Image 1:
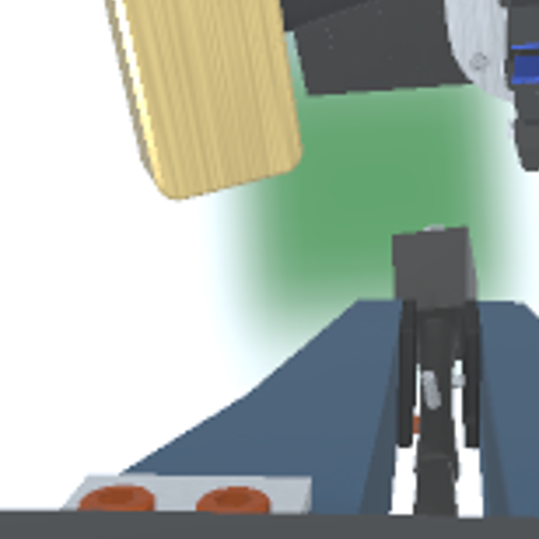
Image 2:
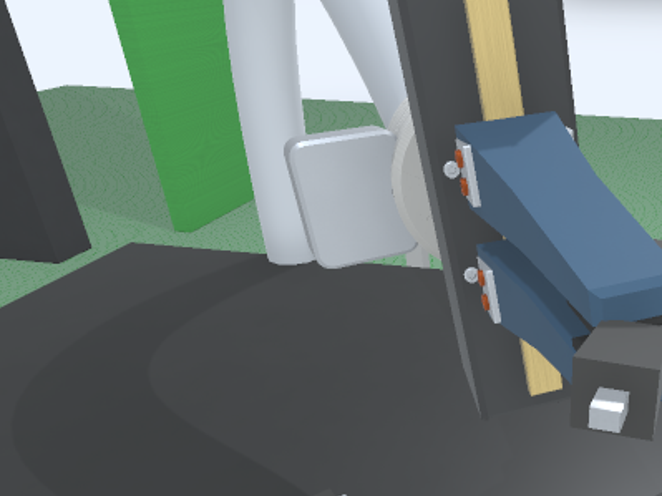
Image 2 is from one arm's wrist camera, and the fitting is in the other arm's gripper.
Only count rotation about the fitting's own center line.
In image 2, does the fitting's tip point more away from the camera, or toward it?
Toward

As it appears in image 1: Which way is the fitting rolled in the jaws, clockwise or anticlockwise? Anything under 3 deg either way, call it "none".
Anticlockwise

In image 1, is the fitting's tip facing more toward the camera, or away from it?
Away

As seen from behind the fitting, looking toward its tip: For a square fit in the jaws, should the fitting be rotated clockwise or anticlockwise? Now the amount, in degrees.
9 deg clockwise
